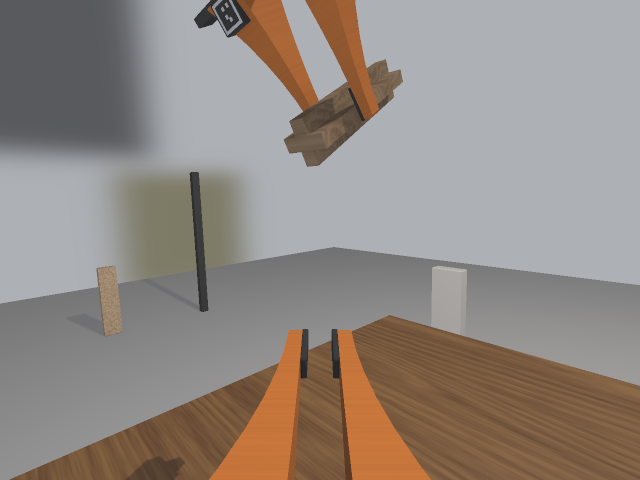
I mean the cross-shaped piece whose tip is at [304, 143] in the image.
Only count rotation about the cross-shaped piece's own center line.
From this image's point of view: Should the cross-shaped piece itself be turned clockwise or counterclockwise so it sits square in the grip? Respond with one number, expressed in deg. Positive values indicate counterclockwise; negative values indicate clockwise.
9
